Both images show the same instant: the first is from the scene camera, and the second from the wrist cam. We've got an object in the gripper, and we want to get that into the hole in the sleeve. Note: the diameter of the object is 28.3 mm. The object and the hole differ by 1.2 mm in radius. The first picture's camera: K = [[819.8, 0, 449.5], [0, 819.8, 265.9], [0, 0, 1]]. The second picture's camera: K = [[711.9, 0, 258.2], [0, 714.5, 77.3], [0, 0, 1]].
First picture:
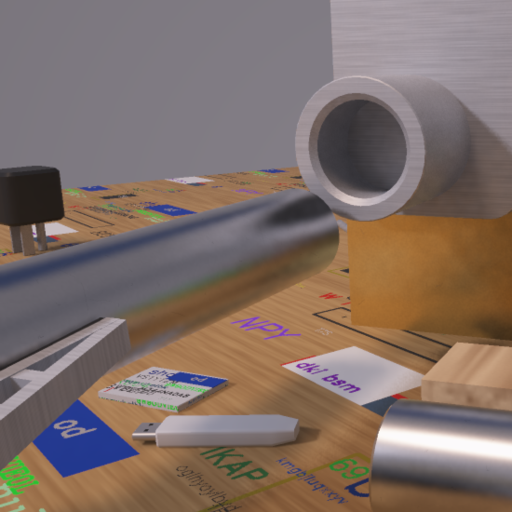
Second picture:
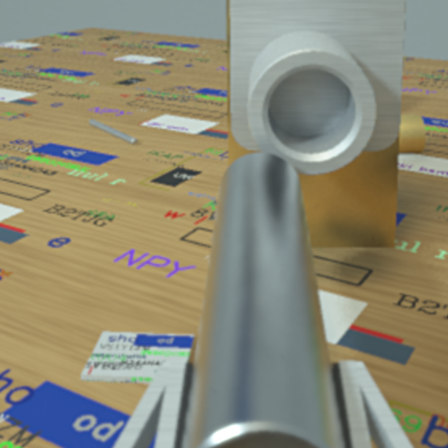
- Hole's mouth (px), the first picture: (358, 150)
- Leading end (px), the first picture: (299, 233)
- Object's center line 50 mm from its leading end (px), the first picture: (202, 268)
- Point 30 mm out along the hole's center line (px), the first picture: (310, 160)
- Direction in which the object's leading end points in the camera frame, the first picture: [0.33, -0.22, 0.92]
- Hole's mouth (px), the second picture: (312, 113)
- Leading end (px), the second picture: (260, 191)
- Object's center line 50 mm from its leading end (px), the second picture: (261, 258)
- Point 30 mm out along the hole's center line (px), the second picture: (319, 139)
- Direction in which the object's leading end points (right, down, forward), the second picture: [0.00, -0.21, 0.98]
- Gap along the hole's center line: 7.8 mm
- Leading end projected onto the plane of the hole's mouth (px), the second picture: (260, 183)
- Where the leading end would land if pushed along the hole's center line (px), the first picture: (311, 228)

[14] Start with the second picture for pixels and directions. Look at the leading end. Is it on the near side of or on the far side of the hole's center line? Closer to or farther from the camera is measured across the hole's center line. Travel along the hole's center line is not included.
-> Far side

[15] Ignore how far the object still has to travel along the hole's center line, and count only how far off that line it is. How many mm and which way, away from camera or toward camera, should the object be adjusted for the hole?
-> 23.2 mm toward the camera.

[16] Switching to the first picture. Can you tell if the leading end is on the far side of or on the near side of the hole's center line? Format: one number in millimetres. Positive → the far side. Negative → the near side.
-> 24.5

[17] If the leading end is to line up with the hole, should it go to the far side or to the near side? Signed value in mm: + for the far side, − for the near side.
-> -24.5
